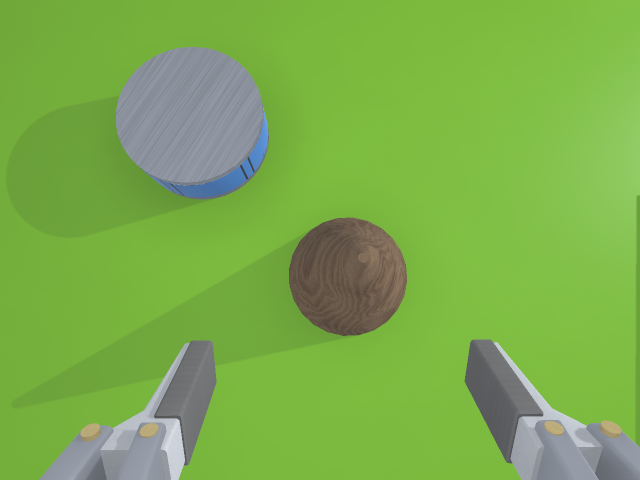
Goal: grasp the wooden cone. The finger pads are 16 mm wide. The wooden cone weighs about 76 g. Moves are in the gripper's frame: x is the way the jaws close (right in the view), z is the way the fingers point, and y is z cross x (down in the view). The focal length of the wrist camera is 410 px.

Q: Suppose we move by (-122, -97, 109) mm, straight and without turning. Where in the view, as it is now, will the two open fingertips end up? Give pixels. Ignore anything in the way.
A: (17, 82) and (192, 83)

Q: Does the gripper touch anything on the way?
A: Yes
